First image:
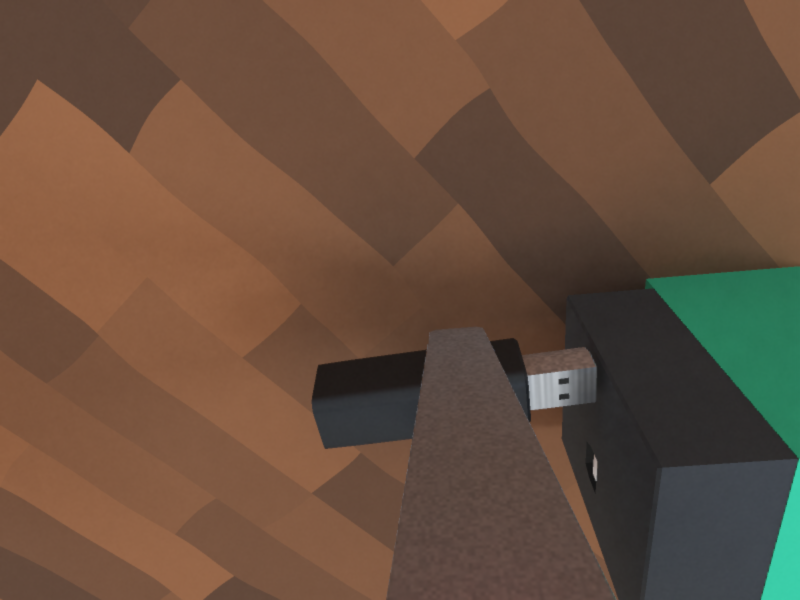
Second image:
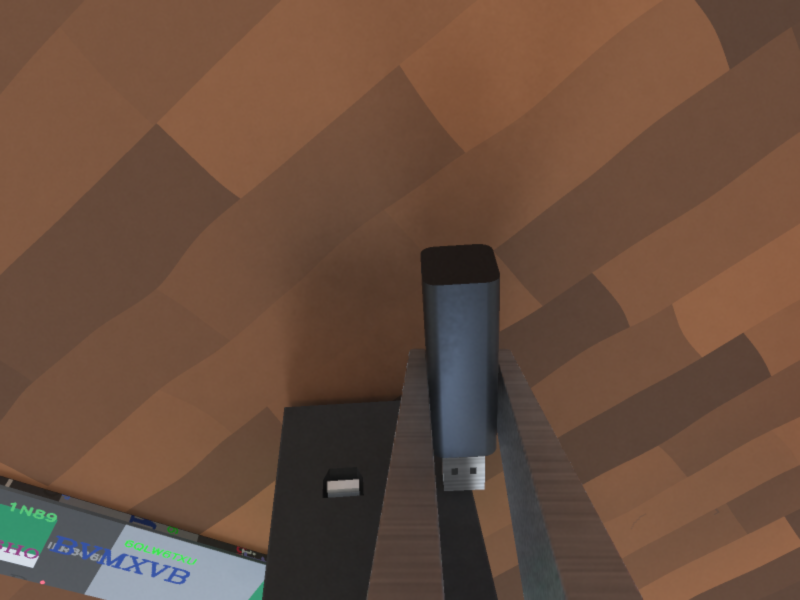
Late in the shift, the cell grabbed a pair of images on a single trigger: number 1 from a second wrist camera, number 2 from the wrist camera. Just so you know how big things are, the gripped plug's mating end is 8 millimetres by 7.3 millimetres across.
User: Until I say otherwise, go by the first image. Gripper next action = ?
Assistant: Tilt the gripped plug's back end 3° up in the image and 3° towards the camera, pivoting on its tip. Roll it 5° counterclockwise, as seen from its back end. Move the gripped plug 17 mm down in the image and 17 mm away from the camera. Then push it straight in.
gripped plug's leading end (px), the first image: (591, 371)
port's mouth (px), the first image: (591, 465)
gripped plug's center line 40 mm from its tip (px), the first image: (370, 399)
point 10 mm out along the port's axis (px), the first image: (540, 468)
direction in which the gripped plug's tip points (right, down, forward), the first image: [0.99, -0.14, -0.08]
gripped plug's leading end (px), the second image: (462, 476)
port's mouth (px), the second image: (343, 481)
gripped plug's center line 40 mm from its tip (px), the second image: (459, 311)
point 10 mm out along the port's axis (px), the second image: (340, 446)
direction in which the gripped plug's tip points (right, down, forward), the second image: [0.07, 0.85, 0.53]
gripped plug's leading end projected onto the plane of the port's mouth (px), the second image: (462, 482)
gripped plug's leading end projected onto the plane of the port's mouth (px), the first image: (601, 370)
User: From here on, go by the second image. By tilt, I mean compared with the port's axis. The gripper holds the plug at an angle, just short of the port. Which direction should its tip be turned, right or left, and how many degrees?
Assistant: Left, 4 degrees
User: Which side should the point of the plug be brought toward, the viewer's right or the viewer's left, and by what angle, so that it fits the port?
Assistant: The viewer's left, 4°
